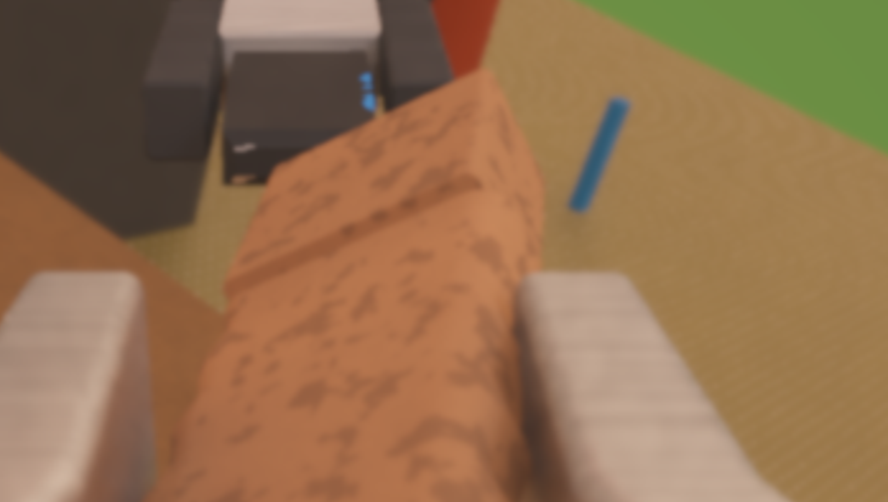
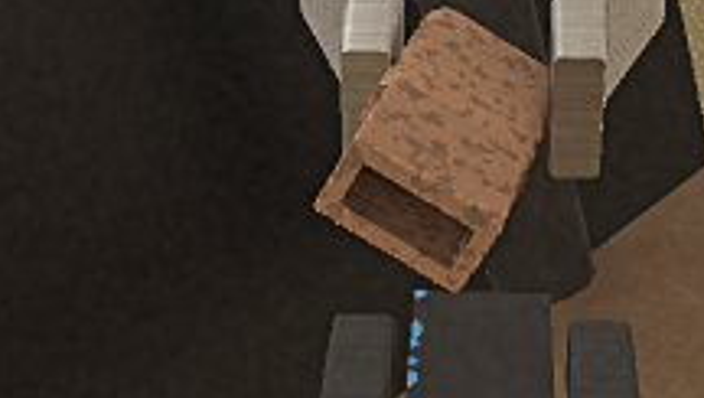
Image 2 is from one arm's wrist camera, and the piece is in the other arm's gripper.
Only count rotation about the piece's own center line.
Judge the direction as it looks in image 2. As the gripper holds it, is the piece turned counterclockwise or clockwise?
clockwise
